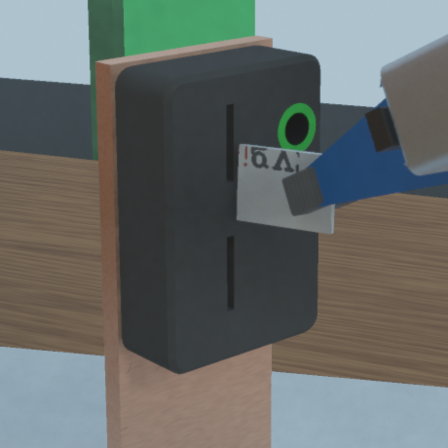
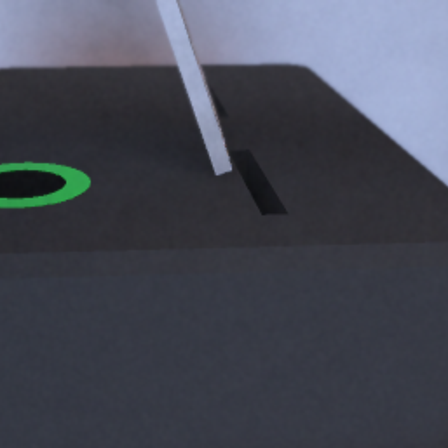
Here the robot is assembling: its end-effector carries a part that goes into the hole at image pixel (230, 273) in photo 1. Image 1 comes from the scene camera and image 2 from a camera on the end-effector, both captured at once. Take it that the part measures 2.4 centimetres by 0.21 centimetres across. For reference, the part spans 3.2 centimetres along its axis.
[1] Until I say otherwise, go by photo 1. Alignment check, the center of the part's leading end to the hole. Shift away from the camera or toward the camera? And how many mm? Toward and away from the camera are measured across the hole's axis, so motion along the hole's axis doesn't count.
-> away, 10.3 mm

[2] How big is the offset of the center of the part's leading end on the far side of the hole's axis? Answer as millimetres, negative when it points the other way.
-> -10.3

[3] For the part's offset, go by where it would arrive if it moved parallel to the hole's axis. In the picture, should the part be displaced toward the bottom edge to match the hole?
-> Yes

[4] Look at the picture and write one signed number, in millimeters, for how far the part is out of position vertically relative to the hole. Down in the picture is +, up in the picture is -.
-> -28.2 mm

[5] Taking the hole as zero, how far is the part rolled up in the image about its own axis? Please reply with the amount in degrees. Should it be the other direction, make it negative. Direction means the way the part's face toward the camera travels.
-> 4

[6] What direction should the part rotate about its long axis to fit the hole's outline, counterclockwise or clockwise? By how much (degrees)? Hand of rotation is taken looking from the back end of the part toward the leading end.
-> counterclockwise, 4°

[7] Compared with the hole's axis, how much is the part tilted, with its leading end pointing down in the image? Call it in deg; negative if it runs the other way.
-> 9

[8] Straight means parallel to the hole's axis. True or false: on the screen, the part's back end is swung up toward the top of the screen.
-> True

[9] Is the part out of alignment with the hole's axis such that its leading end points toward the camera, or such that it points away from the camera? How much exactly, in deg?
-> toward, 20°

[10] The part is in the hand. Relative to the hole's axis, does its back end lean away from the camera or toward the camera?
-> away
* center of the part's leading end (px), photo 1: (238, 182)
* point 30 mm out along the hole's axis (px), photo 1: (296, 298)
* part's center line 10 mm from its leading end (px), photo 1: (267, 185)
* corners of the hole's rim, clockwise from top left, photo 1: (226, 237), (234, 235), (234, 309), (227, 311)
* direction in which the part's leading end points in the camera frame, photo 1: [-0.85, -0.12, 0.51]
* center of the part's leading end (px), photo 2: (217, 144)
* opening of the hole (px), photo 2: (208, 98)
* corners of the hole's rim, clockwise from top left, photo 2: (191, 82), (208, 81), (229, 116), (209, 117)
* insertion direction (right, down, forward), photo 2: [0.00, 0.83, 0.56]
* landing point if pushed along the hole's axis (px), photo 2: (216, 149)
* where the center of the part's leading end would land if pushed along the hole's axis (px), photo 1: (237, 181)
